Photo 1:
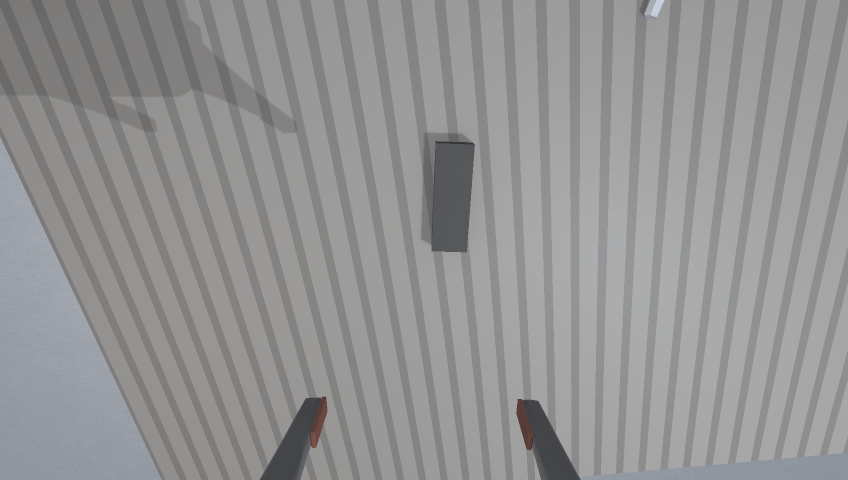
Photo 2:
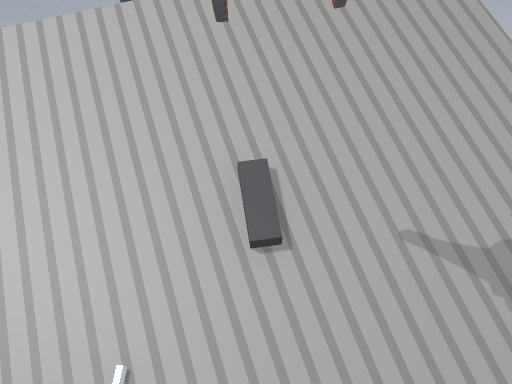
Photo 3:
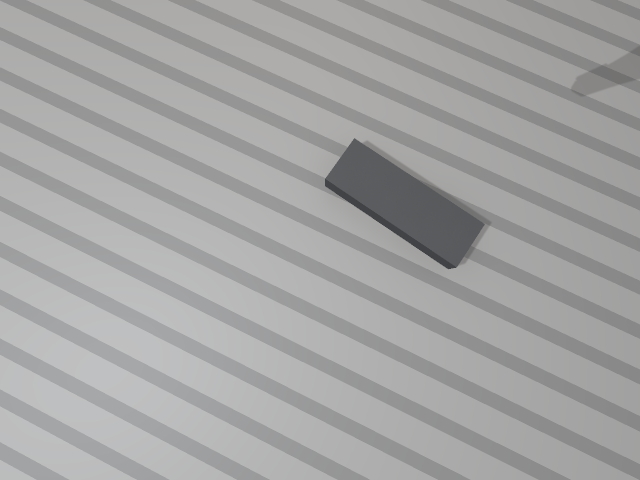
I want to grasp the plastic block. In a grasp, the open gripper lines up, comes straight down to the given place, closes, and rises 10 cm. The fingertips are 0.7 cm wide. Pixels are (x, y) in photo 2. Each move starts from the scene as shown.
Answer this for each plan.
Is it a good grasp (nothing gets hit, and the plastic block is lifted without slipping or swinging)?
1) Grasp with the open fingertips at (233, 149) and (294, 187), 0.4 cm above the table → No
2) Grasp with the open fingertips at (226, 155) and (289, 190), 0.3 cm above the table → No
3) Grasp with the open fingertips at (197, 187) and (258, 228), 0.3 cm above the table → No
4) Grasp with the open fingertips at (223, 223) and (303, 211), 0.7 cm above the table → Yes
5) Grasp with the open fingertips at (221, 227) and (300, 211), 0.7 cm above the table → Yes
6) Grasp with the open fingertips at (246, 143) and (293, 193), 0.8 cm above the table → No
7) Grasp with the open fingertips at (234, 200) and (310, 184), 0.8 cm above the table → Yes
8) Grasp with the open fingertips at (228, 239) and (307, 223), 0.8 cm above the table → Yes
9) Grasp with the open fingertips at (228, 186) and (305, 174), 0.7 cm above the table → Yes
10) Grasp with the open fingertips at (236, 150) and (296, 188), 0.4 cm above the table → No
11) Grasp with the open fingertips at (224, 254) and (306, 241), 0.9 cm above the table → No
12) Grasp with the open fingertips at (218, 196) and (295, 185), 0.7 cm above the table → Yes
